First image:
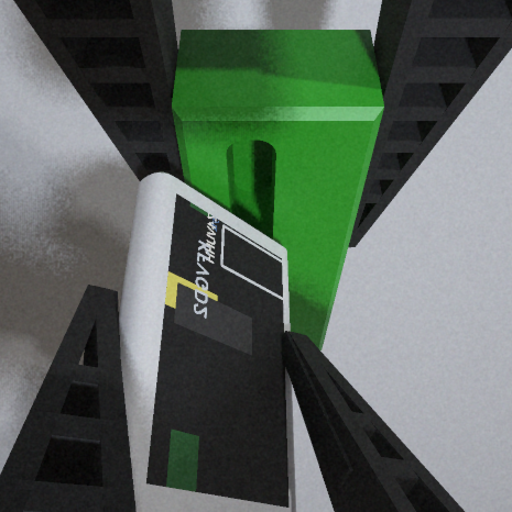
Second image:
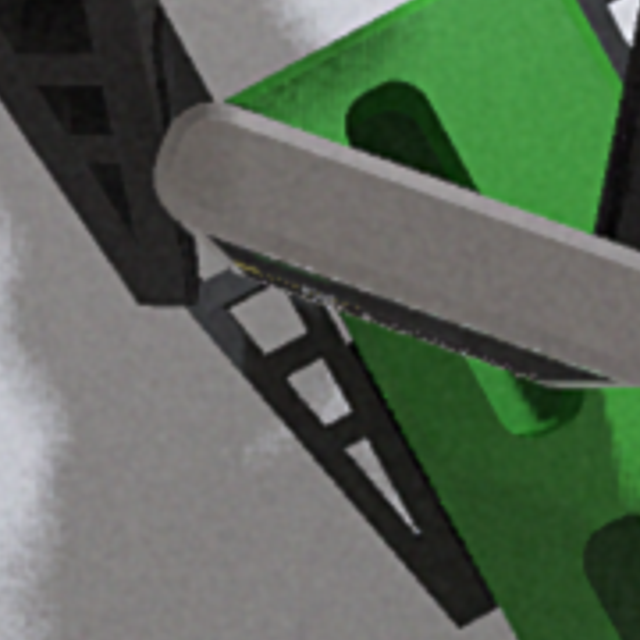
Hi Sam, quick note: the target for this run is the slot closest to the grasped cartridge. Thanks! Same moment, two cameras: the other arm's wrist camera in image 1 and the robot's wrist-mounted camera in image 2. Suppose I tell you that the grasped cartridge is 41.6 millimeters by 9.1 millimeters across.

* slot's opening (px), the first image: (252, 206)
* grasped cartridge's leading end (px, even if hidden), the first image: (219, 218)
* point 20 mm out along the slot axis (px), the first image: (251, 283)
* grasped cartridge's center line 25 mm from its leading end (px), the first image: (214, 319)
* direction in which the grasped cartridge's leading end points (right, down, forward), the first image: [0.00, -0.84, 0.54]
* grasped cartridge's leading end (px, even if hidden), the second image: (407, 290)
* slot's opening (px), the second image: (464, 259)
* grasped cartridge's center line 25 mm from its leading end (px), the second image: (415, 276)
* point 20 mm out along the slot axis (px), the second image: (477, 245)
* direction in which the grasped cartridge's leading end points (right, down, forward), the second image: [-0.03, 0.02, 1.00]
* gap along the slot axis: 3.3 mm
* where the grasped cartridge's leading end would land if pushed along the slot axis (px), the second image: (406, 292)
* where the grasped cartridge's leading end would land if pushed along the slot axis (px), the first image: (220, 206)
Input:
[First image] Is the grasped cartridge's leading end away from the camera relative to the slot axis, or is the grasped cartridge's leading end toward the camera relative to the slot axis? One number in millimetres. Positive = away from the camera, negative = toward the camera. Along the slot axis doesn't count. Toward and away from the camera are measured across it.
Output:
0.5
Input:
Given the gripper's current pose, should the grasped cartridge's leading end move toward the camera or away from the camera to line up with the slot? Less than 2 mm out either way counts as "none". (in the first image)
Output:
none
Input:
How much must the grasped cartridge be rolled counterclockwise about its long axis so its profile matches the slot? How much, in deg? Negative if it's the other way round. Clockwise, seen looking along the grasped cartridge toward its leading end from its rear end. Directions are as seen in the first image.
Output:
-41.6
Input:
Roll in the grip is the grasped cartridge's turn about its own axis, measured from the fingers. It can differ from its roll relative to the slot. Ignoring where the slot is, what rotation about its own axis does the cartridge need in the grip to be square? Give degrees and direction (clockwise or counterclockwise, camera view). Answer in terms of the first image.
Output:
19.7° counterclockwise
